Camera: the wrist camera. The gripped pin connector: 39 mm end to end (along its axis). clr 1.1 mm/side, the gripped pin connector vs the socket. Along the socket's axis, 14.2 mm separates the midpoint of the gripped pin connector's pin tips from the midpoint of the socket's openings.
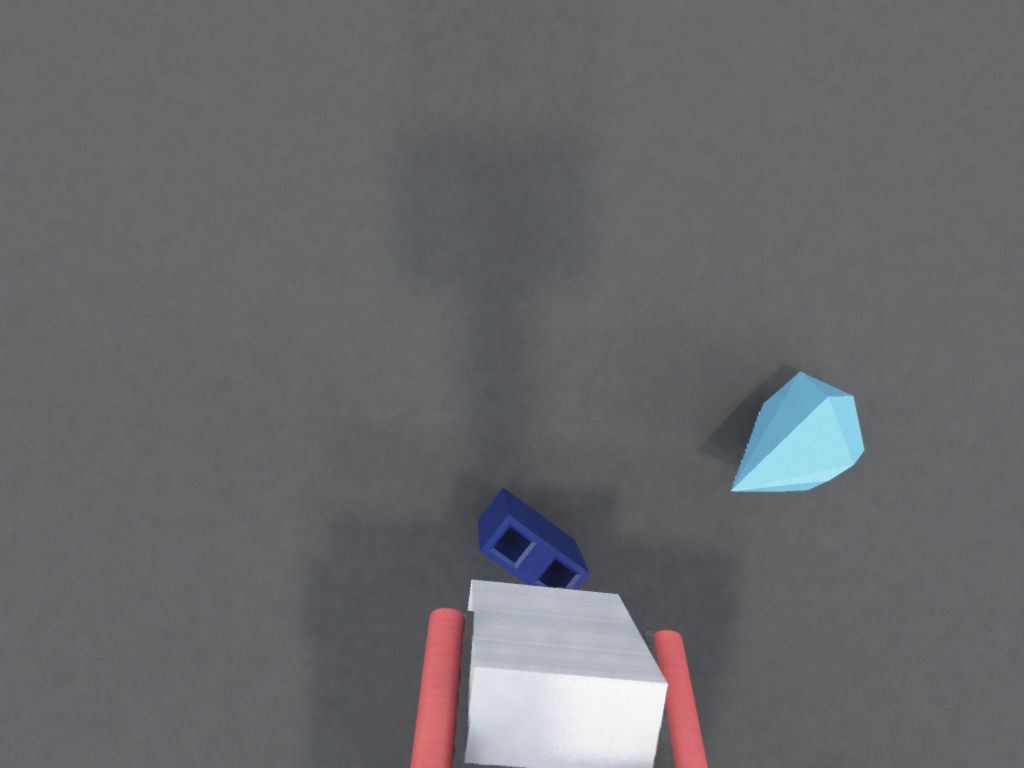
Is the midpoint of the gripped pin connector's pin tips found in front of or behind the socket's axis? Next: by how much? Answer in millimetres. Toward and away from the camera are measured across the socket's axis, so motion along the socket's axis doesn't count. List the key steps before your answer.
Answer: Tip at [532, 593], socket at [535, 562]
Gap along the axis ≈ 14.2 mm
Pushed straight in, it lands at [525, 562]
Its miss has a component of 2.4 px toward the viewer
Scale that way ≈ 4.54 px/mm
Offset = 2.4 / 4.54 = 0.5 mm
=> in front, 0.5 mm

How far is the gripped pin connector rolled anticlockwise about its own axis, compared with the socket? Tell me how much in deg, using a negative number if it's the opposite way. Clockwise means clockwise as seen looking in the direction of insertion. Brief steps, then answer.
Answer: Across its tip, its midline runs from [491, 589] to [573, 597]
Matched to the socket, that would run from [499, 570] to [565, 617]
So it's rolled about 30° anticlockwise
=> 30

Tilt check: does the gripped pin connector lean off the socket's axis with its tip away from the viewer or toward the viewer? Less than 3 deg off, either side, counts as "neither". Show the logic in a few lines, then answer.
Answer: If it were straight, the gripped pin connector would be seen about 27° from end-on
It's seen about 25° from end-on
Its tail end leans 27 - 25 = 2° toward the viewer, so its tip points away from the viewer
=> neither
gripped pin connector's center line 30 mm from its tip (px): [555, 683]
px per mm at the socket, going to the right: 4.8
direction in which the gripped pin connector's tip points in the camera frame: [-0.08, -0.11, 0.99]
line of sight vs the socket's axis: 24 deg
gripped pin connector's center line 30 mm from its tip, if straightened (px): [554, 690]
